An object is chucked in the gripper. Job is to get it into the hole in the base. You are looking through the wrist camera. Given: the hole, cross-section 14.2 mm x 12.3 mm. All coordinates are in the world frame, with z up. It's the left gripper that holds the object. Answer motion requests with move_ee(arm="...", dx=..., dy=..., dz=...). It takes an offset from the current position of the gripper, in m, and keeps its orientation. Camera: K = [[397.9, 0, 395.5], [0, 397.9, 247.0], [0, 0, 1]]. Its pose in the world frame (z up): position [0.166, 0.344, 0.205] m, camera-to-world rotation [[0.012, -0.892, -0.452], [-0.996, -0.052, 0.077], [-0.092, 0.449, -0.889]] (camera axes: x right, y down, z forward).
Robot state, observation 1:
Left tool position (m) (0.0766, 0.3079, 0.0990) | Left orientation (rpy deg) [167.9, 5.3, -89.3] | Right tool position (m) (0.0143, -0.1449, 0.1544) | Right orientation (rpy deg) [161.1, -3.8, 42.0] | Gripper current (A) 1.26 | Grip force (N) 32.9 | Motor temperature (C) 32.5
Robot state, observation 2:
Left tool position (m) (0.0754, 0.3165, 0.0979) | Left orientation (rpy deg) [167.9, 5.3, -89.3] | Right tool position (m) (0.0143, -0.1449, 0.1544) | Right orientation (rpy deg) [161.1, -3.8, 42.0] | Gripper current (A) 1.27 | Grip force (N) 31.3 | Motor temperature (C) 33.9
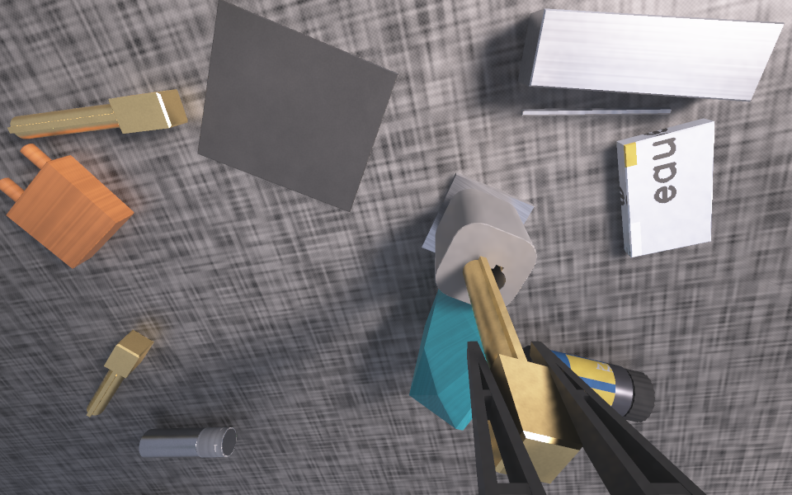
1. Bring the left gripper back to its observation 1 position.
move_ee(arm="left", dx=0.0012, dy=-0.0086, dz=0.0011)
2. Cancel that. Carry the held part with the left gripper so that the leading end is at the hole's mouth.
move_ee(arm="left", dx=-0.0052, dy=-0.0075, dz=-0.0007)
